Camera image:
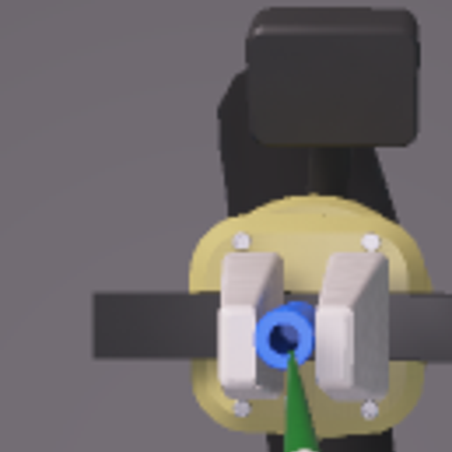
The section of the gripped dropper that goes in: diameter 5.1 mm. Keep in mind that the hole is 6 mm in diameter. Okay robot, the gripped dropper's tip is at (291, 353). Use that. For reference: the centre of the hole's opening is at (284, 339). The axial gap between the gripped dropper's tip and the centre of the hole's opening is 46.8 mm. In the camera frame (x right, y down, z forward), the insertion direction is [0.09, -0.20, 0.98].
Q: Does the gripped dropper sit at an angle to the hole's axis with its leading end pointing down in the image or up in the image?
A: Up
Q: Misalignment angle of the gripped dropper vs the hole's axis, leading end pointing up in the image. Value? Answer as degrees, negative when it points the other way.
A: 15.6
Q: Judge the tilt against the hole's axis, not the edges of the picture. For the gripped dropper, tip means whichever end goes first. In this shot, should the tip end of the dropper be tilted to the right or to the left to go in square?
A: It should be tilted to the right.
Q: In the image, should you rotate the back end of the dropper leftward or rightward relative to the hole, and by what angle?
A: Leftward, 5.0°
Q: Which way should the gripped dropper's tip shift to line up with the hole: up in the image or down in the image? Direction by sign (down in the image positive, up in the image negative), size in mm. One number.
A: 1
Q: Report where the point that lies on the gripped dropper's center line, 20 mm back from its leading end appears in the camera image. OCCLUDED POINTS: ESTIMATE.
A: (296, 402)
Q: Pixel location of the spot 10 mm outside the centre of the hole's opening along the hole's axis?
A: (280, 342)
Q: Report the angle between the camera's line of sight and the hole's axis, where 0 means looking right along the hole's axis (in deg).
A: 4.7
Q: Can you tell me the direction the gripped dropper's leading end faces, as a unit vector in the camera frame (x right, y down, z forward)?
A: [0.00, -0.45, 0.89]
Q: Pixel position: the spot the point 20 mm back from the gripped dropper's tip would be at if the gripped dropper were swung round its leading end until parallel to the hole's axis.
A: (283, 363)
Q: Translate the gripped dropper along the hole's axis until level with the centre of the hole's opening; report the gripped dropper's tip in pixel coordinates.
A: (305, 336)
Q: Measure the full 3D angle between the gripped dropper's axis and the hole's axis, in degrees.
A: 16.4
